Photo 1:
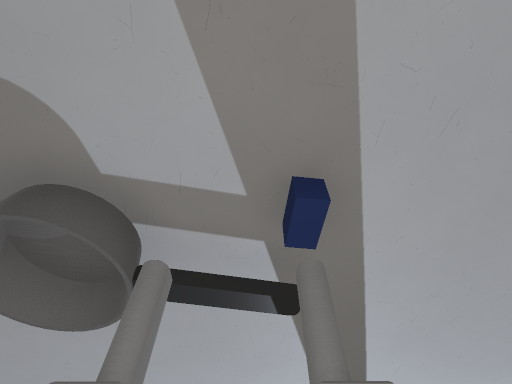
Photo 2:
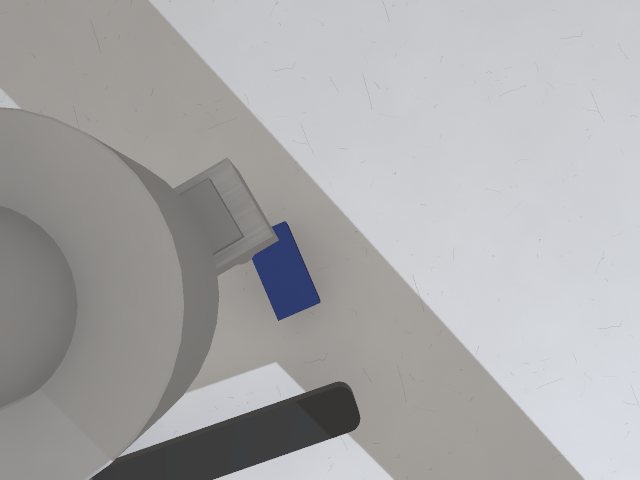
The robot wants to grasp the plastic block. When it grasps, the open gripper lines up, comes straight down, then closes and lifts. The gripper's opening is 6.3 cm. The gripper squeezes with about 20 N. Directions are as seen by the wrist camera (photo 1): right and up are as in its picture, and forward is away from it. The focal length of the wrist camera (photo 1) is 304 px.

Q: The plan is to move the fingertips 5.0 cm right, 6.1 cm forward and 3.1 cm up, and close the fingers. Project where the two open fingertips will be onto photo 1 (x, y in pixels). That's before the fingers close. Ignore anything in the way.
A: (266, 204) and (355, 204)

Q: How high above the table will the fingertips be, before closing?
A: 1.5 cm

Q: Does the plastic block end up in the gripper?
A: Yes
